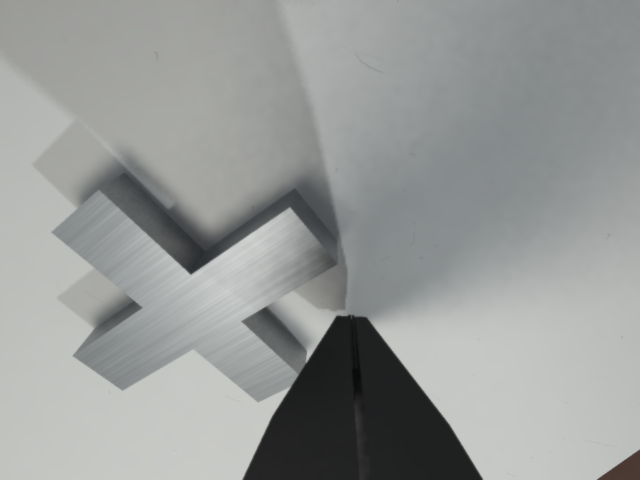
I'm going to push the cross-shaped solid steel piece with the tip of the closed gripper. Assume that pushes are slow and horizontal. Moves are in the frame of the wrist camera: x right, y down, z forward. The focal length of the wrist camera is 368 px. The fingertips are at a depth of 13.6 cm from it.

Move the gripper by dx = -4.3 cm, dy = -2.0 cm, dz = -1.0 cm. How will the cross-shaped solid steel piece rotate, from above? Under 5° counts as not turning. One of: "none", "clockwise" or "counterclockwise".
counterclockwise
